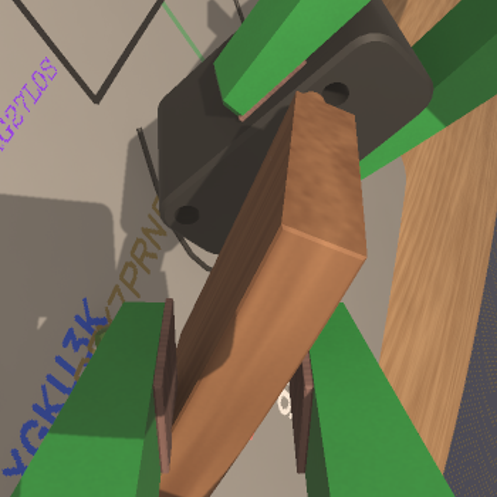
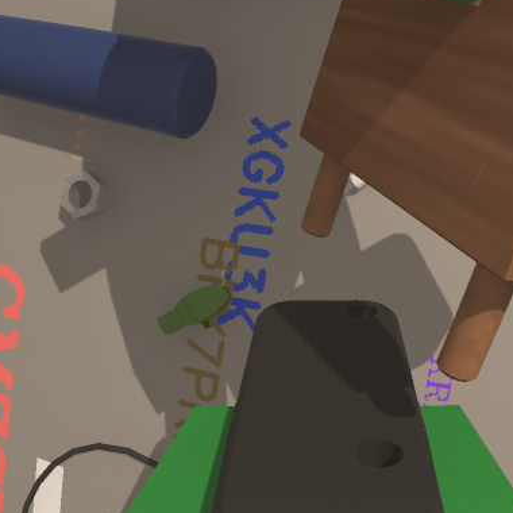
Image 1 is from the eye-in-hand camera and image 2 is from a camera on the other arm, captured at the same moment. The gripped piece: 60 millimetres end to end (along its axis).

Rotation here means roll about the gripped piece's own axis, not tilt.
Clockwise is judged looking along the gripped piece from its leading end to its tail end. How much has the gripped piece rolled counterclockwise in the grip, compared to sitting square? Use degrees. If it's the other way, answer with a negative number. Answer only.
21
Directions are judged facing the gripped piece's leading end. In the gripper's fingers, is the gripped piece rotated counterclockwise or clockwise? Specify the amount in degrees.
21 degrees counterclockwise
